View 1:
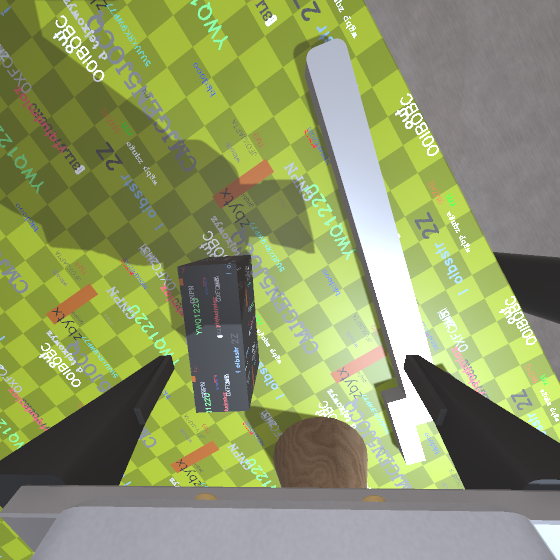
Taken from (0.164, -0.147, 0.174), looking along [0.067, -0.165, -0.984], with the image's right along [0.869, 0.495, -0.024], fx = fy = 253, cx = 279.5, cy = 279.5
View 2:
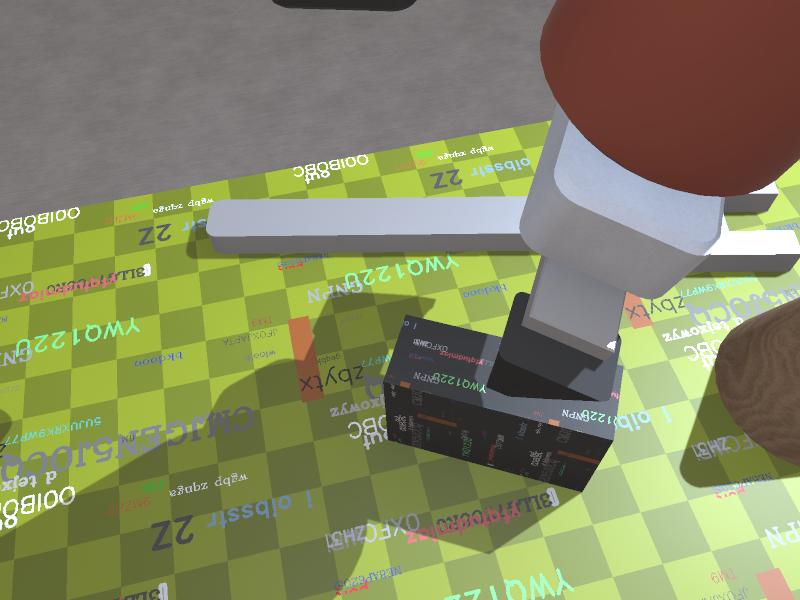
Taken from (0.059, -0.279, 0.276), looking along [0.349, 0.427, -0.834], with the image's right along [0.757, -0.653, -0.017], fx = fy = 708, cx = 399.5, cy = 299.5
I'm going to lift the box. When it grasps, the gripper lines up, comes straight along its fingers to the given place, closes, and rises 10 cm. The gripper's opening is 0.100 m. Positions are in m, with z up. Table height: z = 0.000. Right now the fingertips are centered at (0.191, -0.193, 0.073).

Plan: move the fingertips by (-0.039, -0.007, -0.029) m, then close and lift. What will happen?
It's held firmly, and lifts cleanly.

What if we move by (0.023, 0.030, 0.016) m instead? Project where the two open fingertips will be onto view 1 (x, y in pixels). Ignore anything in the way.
(246, 347) and (528, 346)

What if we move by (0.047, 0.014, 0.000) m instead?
(282, 386) and (513, 386)
